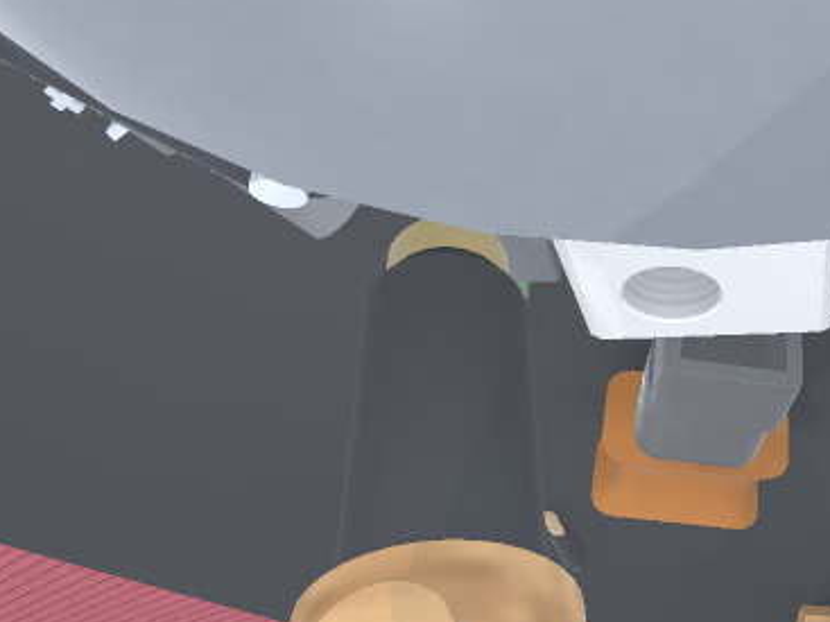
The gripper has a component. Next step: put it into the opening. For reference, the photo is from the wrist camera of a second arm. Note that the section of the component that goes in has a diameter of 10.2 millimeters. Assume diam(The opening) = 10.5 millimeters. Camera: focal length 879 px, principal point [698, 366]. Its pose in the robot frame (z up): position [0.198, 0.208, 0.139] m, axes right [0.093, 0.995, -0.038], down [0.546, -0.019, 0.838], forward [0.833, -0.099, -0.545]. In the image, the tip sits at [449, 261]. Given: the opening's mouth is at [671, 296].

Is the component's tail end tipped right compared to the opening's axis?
Yes
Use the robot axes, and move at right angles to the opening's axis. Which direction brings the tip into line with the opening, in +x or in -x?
+x
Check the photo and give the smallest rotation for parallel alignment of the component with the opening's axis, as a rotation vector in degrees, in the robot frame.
[13, 16, -2]
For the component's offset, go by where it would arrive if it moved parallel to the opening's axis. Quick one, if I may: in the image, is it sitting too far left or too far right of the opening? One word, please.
left
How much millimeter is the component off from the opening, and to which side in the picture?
21.3 mm to the left
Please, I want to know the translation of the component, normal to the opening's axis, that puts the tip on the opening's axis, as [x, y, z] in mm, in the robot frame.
[15.8, 17.6, -1.9]
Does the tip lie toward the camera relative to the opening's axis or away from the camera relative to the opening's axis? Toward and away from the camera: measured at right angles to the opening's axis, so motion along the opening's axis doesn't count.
Toward
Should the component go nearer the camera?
No
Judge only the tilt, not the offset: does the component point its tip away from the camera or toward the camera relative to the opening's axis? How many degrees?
Away, 19 degrees
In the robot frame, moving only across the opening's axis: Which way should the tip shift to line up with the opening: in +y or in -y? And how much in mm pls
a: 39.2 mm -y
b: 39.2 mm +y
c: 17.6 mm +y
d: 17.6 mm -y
c
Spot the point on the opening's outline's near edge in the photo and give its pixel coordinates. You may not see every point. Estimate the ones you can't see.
[679, 268]
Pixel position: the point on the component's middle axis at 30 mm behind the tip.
[444, 547]
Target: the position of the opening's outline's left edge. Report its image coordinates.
[622, 291]
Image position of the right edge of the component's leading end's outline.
[505, 262]
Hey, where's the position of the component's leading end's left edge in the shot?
[391, 260]
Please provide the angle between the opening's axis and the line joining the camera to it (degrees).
58 degrees
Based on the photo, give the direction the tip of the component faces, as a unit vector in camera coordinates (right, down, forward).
[-0.19, -0.70, 0.69]
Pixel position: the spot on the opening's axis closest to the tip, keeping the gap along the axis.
[670, 342]
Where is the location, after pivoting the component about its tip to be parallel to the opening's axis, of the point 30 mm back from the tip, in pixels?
[389, 606]
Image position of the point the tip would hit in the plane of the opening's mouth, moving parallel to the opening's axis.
[457, 211]
